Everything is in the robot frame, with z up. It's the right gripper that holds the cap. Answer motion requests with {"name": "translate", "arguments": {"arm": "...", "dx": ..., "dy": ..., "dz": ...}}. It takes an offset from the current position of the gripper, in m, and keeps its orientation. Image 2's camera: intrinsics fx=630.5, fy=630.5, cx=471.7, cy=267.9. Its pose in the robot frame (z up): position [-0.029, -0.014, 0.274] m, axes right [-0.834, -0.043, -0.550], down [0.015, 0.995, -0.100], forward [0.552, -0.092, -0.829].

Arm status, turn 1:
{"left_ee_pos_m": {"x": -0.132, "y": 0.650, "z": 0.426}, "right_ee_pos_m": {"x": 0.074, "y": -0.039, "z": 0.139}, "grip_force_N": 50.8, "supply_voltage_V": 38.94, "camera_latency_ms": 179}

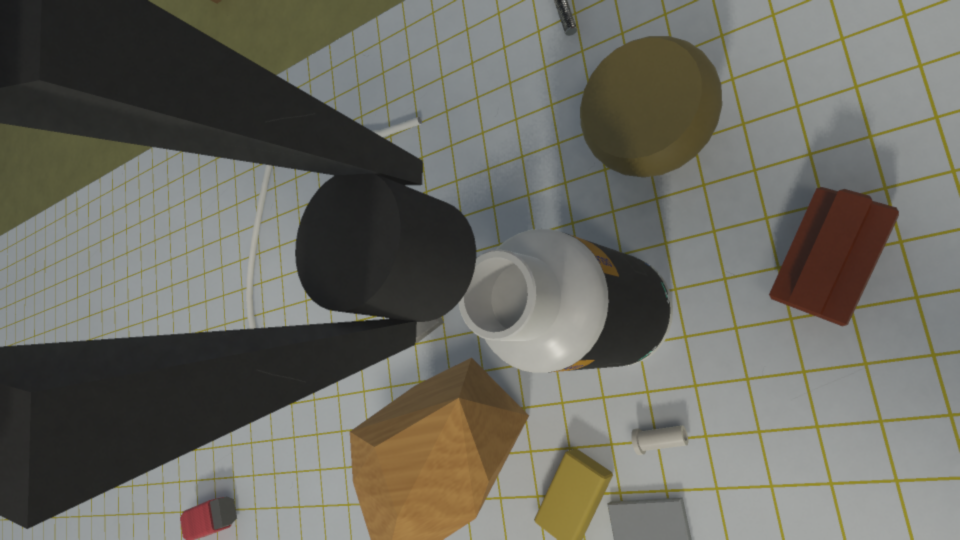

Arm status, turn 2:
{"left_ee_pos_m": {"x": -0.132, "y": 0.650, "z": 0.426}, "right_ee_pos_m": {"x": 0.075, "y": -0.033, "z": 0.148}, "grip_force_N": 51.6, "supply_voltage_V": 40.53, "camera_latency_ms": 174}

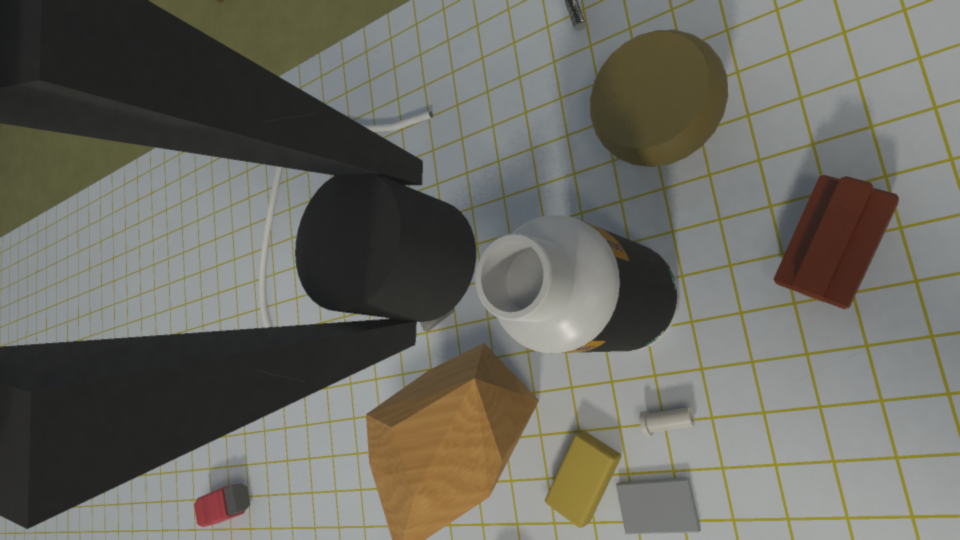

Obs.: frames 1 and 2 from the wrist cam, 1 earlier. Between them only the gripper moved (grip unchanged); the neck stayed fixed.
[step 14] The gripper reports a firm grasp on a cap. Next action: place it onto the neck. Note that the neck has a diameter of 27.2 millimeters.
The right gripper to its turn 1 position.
{"name": "translate", "arguments": {"arm": "right", "dx": -0.001, "dy": -0.006, "dz": -0.009}}
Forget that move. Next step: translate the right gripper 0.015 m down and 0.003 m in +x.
{"name": "translate", "arguments": {"arm": "right", "dx": 0.003, "dy": 0.000, "dz": -0.015}}
